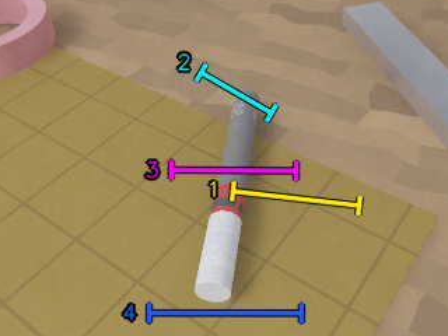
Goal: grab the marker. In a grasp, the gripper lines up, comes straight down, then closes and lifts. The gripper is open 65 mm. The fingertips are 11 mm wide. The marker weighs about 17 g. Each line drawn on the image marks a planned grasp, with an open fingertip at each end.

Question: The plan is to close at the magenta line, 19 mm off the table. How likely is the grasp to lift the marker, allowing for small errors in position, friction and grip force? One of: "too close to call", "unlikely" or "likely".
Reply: unlikely
